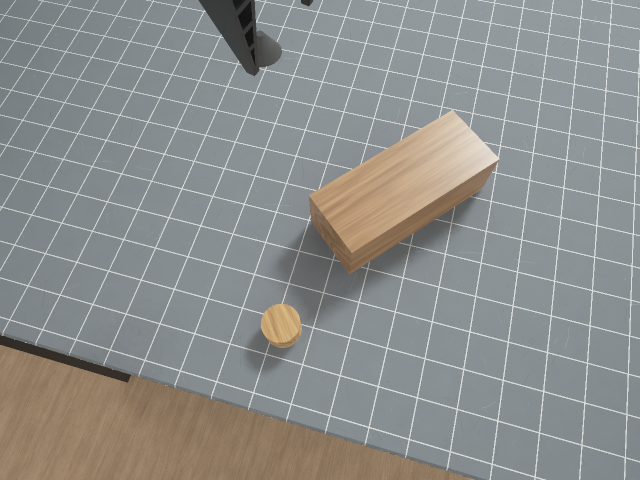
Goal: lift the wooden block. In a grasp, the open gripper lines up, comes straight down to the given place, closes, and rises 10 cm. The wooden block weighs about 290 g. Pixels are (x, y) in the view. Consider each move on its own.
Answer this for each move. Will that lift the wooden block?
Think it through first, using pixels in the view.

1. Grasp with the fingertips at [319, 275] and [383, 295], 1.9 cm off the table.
Way in: clear.
Between the pads: nothing. They close 1.2 cm to the side of it.
Answer: No

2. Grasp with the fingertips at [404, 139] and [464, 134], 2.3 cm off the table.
Way in: clear.
The fingers overlap it by 2.9 cm from their tips.
They meet a corner or a slope.
That's too steep for friction to hold.
Answer: No
